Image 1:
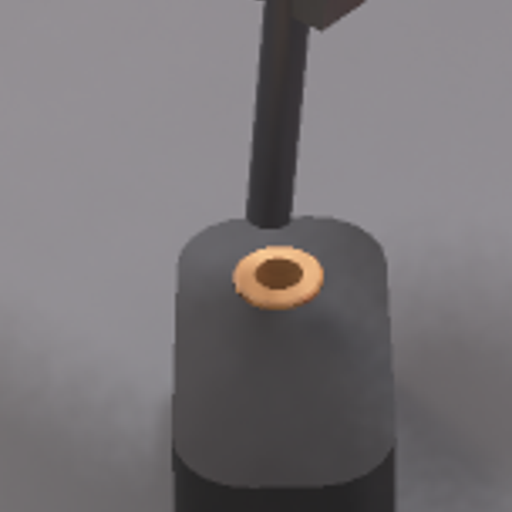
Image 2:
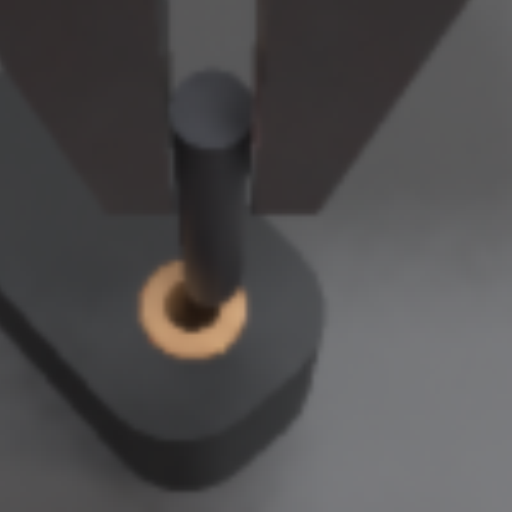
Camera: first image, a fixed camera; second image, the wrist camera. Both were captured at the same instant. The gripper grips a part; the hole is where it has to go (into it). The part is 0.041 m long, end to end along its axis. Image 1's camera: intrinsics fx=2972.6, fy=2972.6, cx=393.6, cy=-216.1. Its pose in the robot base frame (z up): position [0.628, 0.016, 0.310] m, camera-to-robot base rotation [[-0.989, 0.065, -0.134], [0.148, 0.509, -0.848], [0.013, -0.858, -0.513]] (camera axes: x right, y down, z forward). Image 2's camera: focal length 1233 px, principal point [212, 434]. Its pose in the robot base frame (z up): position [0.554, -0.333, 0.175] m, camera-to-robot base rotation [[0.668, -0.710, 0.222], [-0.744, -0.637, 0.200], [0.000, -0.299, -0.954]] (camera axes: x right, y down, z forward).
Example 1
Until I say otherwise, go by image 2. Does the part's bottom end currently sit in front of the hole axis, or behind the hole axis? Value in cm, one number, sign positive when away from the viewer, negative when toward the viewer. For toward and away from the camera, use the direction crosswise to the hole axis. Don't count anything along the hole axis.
-0.1
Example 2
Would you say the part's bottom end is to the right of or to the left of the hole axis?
right
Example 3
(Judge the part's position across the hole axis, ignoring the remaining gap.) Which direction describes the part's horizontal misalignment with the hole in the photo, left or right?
Right
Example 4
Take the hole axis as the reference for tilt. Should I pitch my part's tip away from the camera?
No.
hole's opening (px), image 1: [278, 273]
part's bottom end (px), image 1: [268, 216]
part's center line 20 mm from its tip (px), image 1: [280, 89]
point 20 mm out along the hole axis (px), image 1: [277, 156]
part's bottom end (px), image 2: [212, 278]
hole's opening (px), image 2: [192, 305]
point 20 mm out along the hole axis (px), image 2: [189, 223]
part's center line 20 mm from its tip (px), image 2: [212, 212]
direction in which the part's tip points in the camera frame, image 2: [0.00, 0.18, 0.98]
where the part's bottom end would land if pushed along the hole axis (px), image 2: [212, 309]
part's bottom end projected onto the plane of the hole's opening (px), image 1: [269, 264]
